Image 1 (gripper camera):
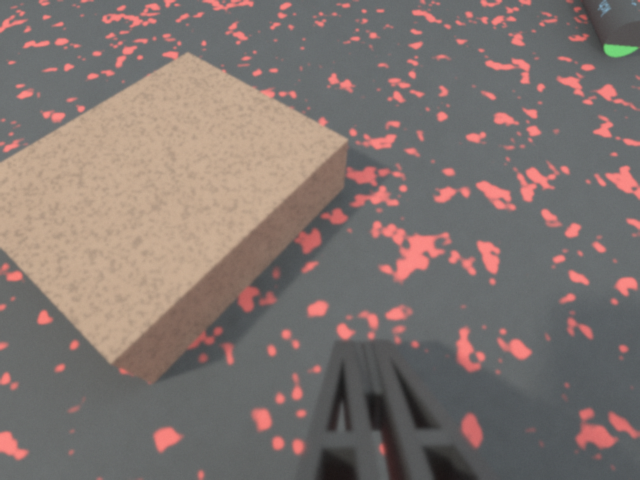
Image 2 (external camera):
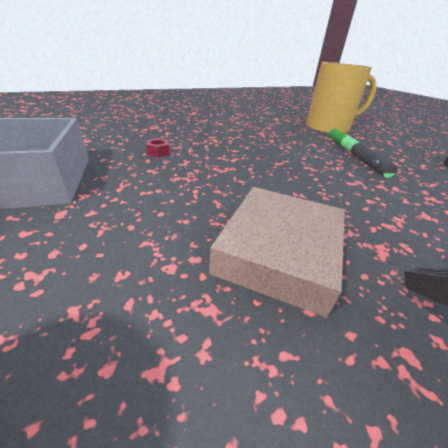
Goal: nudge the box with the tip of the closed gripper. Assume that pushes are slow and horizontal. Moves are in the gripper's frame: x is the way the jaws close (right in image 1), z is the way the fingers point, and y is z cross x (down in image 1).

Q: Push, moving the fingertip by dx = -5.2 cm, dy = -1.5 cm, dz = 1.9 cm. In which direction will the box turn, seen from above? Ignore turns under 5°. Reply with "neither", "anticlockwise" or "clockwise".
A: clockwise

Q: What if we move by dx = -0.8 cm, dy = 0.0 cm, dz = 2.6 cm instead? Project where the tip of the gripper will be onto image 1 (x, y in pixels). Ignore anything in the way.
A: (322, 299)
